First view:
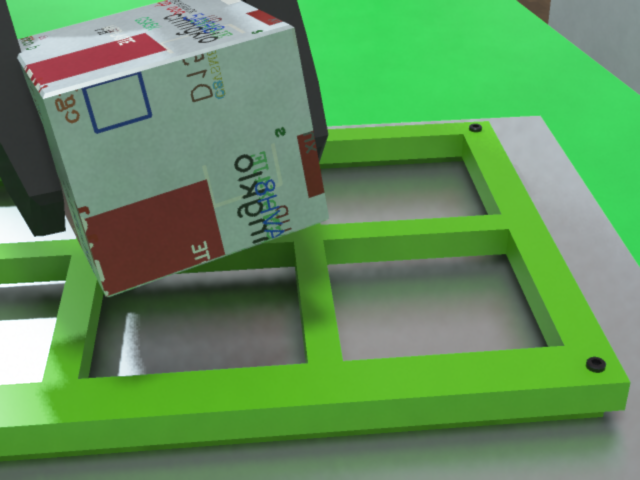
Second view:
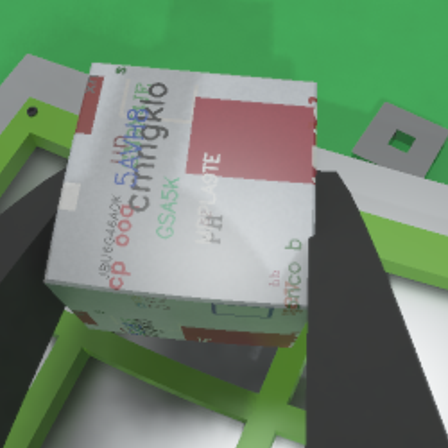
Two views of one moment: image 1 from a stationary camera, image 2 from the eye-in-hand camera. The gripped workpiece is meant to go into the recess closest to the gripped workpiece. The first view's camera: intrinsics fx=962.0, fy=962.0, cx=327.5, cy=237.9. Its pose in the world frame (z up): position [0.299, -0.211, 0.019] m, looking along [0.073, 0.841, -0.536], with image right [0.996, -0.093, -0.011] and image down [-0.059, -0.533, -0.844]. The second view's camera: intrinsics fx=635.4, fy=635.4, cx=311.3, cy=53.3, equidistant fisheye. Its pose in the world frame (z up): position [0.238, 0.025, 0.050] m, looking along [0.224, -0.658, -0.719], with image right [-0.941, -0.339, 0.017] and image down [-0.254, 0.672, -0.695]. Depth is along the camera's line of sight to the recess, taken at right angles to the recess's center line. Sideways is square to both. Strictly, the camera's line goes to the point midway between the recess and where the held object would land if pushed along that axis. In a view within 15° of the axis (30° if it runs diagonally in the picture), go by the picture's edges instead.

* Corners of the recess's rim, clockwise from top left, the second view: [171, 188], [322, 240], [258, 394], [94, 324]

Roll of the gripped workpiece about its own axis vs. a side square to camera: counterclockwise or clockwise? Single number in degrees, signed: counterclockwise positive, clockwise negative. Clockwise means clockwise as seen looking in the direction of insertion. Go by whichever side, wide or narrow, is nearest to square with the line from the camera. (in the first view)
+10.6
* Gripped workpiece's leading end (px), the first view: [188, 217]
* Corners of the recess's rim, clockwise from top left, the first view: [102, 253], [293, 241], [308, 363], [77, 379]
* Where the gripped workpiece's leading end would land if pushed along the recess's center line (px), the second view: [209, 284]
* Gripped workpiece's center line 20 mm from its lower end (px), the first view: [166, 131]
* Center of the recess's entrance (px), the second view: [210, 283]
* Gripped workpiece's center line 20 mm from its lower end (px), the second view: [194, 216]
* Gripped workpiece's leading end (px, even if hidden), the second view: [197, 246]
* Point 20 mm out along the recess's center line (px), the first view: [188, 229]
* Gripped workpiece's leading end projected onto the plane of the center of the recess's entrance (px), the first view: [197, 303]
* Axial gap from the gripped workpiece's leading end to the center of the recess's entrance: 23 mm
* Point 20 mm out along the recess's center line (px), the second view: [200, 251]

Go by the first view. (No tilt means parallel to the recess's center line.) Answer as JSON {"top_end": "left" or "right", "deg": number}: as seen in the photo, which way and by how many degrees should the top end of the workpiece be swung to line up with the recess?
{"top_end": "right", "deg": 7.8}

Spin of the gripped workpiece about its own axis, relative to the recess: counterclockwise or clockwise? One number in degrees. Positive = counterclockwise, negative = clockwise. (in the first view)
+19.2

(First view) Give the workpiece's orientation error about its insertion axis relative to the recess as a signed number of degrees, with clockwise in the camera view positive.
-19.2°

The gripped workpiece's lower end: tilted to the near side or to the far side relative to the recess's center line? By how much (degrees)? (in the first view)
6.0 deg to the near side
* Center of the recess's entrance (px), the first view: [196, 303]
